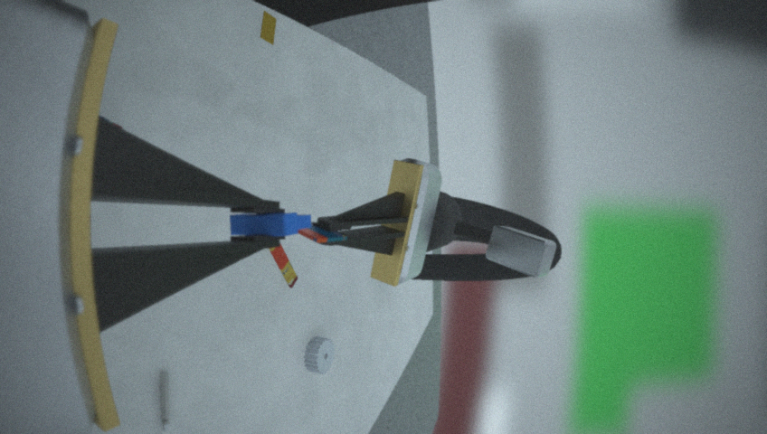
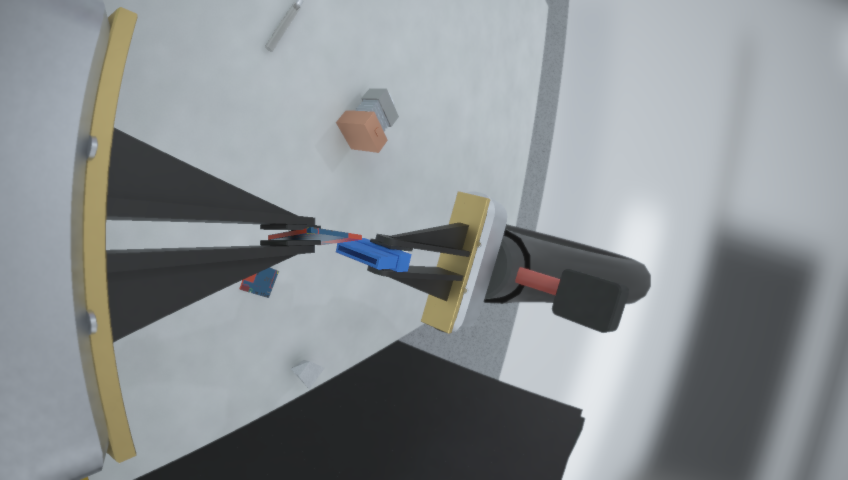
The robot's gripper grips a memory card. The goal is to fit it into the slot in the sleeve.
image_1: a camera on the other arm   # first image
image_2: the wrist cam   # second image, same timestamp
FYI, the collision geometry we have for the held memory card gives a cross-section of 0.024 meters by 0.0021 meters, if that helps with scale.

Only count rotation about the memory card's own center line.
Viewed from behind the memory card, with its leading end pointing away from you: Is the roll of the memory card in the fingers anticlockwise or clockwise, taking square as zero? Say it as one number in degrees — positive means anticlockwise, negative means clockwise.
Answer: 7

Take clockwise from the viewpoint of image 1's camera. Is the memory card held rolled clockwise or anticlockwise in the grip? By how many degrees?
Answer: 7° clockwise

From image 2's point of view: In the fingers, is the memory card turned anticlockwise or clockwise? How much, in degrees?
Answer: 7° anticlockwise

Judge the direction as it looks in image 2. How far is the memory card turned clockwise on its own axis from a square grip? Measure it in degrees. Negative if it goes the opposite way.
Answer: -7
